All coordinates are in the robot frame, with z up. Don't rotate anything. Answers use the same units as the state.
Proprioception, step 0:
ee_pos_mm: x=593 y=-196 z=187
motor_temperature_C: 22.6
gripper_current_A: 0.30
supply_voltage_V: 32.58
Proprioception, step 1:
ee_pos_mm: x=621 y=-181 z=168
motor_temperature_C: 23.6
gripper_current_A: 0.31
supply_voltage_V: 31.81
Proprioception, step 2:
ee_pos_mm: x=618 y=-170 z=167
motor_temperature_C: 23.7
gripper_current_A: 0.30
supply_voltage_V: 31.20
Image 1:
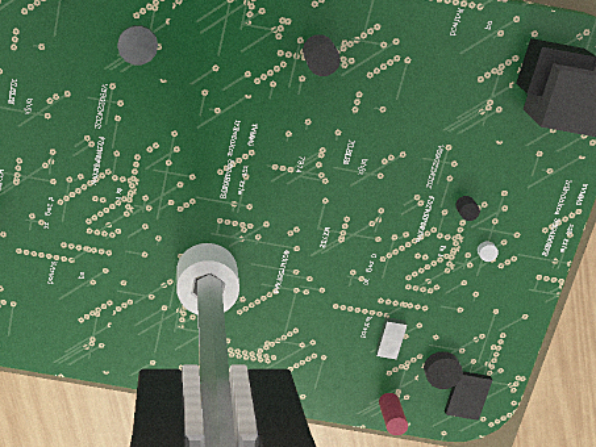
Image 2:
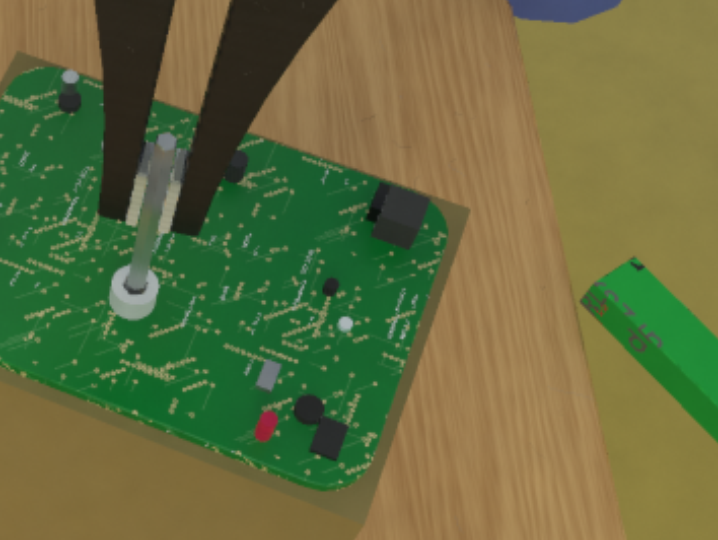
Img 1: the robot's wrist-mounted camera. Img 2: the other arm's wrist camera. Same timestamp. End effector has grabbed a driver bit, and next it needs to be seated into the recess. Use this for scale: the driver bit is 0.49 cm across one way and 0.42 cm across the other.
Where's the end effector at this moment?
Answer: x=618 y=-170 z=167
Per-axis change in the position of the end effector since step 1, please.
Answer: x=-3 y=11 z=-1
